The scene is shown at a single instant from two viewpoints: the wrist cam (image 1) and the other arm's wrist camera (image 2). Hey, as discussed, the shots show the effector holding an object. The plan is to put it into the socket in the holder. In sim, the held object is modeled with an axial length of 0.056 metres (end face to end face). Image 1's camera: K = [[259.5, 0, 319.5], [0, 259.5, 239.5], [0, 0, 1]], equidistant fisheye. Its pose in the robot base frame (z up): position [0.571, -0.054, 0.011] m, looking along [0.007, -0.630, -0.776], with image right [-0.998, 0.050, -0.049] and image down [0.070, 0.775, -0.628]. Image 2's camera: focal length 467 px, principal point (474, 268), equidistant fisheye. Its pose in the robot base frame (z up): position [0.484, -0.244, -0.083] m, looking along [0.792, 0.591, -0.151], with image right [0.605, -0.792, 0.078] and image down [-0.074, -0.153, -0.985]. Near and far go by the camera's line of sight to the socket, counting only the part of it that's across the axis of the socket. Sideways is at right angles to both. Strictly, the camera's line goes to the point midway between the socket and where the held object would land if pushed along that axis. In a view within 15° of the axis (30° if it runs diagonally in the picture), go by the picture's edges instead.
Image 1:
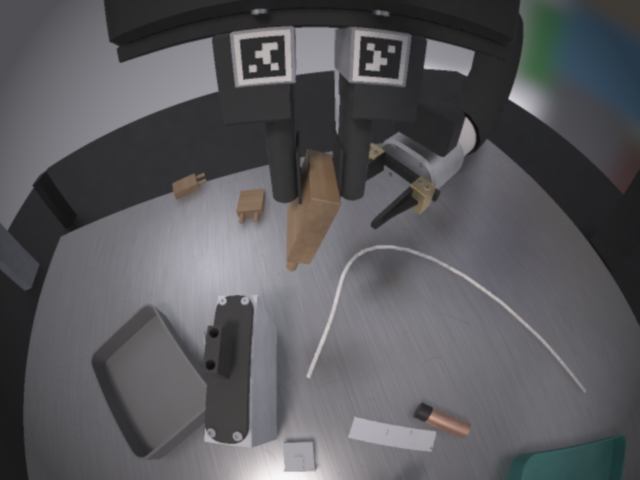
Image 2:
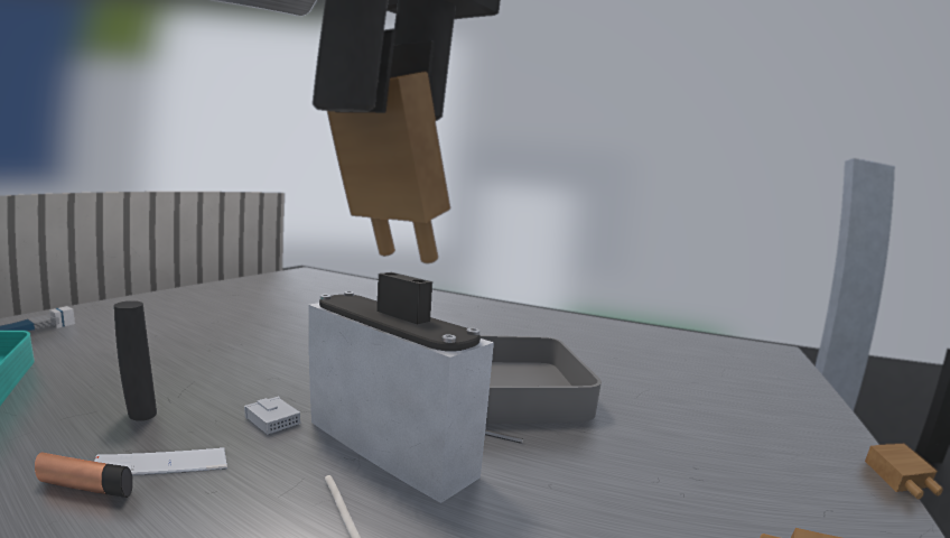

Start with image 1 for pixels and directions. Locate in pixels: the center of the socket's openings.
(212, 348)
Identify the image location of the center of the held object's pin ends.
(290, 252)
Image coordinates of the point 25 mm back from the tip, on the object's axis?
(302, 223)
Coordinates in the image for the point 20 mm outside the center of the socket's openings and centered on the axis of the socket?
(195, 337)
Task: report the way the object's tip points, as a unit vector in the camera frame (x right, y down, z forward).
[-0.31, 0.61, 0.73]
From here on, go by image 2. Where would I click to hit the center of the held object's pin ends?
(407, 257)
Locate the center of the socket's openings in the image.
(404, 277)
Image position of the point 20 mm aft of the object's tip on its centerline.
(394, 197)
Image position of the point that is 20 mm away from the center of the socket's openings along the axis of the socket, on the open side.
(407, 234)
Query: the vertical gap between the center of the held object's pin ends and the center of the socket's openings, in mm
19 mm
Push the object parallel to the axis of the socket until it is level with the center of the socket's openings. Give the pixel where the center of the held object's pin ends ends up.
(404, 314)
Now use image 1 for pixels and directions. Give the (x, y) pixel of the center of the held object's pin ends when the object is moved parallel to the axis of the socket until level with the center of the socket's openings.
(295, 271)
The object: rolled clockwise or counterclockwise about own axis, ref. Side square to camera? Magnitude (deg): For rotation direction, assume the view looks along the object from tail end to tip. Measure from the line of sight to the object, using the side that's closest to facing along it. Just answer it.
counterclockwise, 18°
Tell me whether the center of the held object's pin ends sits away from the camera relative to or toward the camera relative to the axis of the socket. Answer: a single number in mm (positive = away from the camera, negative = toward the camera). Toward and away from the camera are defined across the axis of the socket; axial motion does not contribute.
14
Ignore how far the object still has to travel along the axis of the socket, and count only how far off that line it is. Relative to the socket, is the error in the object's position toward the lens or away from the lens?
Away from the lens
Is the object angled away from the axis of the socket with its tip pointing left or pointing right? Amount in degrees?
left, 17°
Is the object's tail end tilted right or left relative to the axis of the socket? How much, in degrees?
right, 17°
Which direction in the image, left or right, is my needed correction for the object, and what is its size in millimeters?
Left, 66 mm
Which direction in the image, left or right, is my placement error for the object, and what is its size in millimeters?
Right, 66 mm
